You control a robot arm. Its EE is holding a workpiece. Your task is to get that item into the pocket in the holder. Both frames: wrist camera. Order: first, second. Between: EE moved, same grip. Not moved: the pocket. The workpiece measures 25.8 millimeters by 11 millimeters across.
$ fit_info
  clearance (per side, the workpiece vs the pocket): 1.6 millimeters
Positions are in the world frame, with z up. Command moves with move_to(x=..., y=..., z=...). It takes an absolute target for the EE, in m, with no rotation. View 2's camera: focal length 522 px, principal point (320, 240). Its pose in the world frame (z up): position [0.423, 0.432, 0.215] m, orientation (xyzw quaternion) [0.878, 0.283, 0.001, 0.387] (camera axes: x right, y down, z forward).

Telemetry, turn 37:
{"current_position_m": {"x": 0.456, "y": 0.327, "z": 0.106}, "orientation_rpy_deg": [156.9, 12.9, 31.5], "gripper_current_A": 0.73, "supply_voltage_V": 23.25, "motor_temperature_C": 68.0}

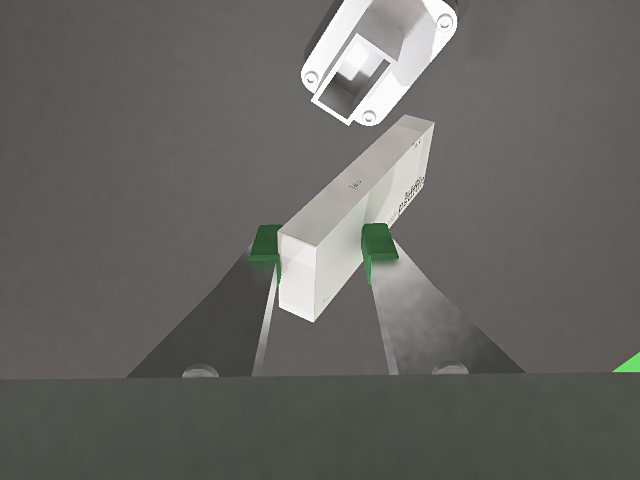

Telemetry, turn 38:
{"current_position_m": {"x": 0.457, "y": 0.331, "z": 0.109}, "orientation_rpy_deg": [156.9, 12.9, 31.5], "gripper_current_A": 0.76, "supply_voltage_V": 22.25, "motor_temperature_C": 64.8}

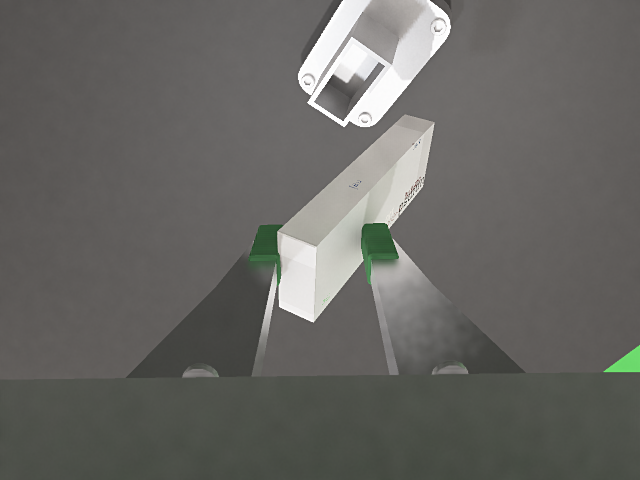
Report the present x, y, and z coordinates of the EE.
{"x": 0.457, "y": 0.331, "z": 0.109}
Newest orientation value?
[156.9, 12.9, 31.5]
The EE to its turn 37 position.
move_to(x=0.456, y=0.327, z=0.106)
